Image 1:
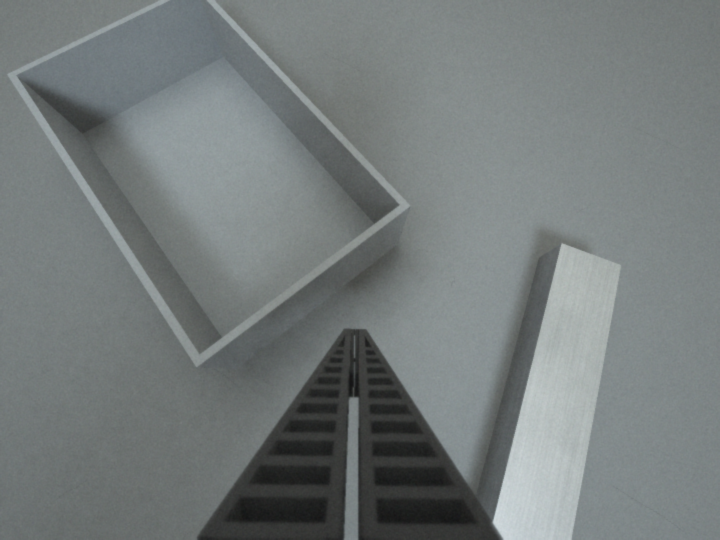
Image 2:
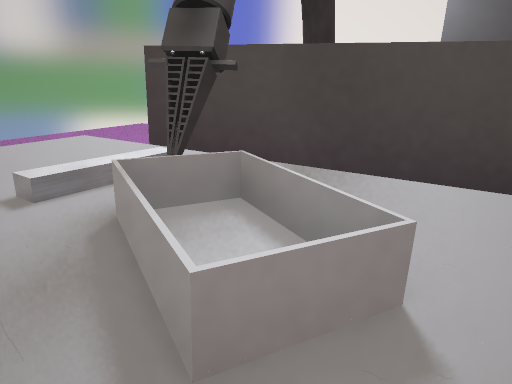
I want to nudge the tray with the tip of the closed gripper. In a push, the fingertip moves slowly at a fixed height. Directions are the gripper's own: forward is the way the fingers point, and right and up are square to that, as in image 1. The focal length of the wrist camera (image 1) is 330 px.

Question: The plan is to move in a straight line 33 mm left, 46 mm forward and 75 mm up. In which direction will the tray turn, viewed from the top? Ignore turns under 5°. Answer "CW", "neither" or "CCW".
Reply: CCW

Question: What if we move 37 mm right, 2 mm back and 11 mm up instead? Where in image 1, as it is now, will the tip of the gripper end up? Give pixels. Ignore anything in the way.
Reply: (433, 320)

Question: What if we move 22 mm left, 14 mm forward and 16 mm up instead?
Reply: (313, 297)

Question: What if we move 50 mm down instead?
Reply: (353, 424)

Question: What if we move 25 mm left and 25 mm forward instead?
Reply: (310, 318)
